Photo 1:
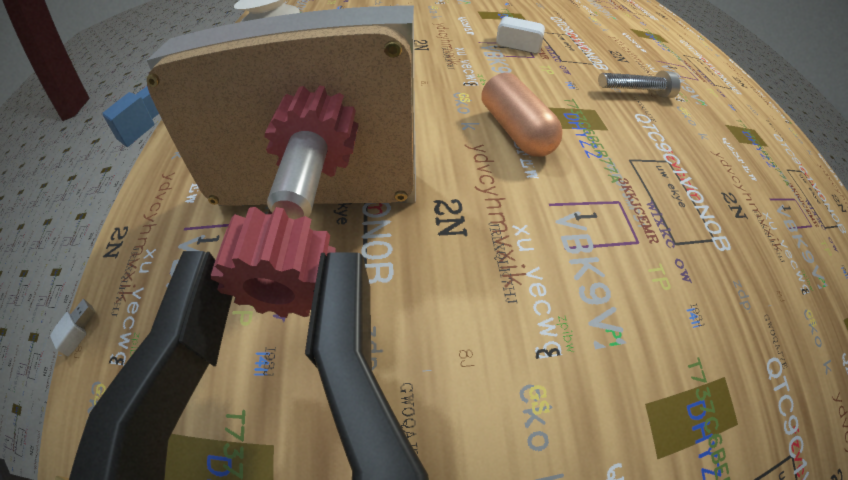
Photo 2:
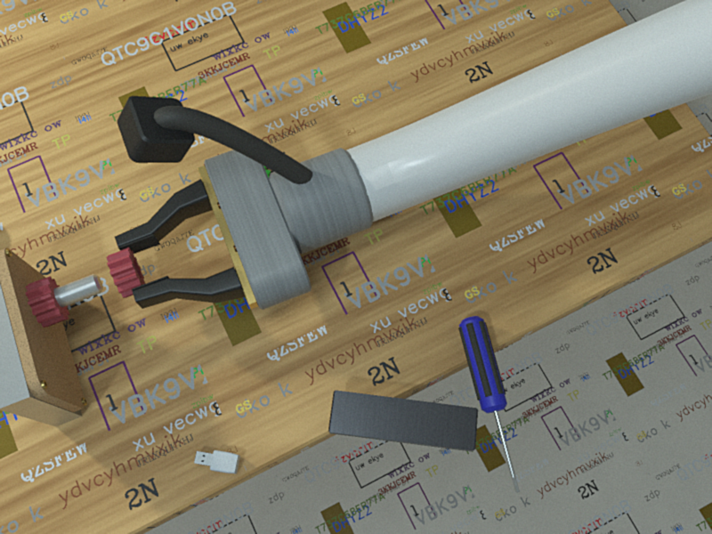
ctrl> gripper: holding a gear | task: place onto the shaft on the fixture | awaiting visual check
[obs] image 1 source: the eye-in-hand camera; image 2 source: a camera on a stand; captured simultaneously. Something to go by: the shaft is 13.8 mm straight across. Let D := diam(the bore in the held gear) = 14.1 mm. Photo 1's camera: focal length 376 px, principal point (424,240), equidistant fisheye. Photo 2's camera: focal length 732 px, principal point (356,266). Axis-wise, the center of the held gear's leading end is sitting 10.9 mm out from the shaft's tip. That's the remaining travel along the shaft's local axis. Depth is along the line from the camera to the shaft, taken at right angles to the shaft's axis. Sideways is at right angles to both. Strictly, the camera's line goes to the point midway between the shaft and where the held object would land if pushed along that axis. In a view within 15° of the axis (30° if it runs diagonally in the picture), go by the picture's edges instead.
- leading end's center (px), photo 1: (280,243)
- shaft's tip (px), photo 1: (287,211)
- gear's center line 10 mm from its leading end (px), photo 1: (272,274)
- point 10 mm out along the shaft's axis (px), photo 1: (280,239)
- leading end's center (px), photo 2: (116,277)
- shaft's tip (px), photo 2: (100,282)
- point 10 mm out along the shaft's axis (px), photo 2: (114,277)
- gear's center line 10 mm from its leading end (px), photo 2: (130,271)
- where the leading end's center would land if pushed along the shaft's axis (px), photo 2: (100,282)
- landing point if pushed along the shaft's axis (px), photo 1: (288,213)

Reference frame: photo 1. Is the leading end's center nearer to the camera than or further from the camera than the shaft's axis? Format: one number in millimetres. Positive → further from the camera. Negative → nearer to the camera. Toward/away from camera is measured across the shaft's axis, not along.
0.8

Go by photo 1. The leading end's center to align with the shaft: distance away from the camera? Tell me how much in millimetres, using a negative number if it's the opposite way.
-0.8
